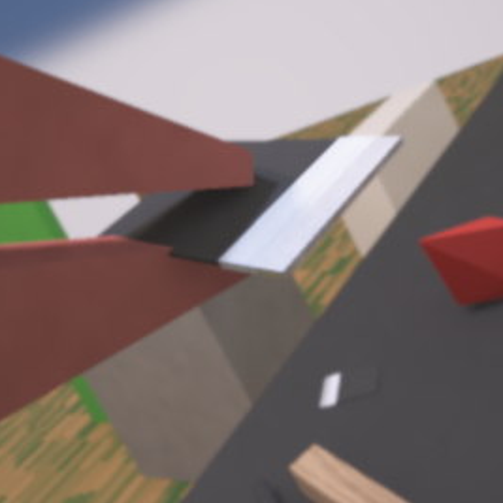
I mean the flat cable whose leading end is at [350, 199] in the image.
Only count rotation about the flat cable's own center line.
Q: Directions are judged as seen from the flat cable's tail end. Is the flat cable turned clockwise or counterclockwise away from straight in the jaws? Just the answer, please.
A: Clockwise
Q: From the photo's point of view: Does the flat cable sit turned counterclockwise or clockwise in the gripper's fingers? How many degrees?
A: 28.8° counterclockwise
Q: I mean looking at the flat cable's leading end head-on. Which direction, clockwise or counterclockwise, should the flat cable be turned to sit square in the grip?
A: Clockwise
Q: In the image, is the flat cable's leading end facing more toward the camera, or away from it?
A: Toward
